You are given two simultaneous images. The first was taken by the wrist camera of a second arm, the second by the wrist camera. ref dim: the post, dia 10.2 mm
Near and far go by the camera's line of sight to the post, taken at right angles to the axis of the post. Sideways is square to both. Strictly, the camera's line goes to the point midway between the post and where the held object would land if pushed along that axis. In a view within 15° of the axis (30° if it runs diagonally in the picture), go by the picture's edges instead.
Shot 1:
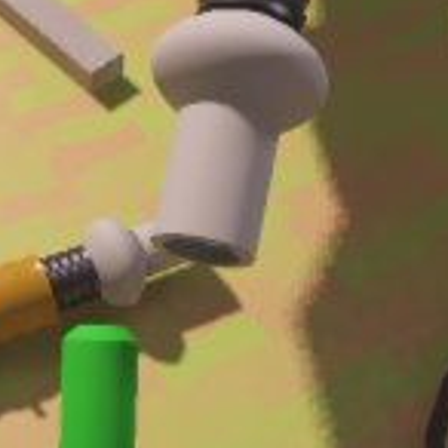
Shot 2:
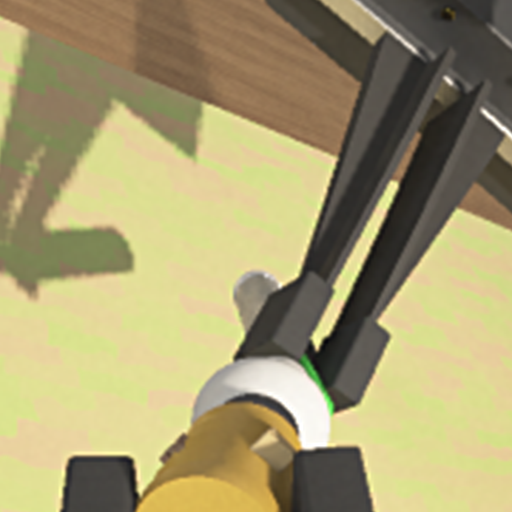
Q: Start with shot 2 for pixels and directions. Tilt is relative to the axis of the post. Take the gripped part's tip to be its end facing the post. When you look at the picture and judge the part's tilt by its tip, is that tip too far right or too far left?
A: The tip is too far right.
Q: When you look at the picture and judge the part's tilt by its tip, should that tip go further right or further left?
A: The tip should go further left.
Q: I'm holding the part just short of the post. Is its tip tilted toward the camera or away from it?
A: Away from the camera.
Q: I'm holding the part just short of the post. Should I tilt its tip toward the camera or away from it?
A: Toward the camera.
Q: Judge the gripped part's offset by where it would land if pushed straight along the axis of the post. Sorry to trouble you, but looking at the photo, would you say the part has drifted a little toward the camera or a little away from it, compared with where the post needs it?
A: toward
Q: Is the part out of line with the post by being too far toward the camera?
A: Yes
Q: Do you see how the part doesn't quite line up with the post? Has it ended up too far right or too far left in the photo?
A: It's ended up too far left.
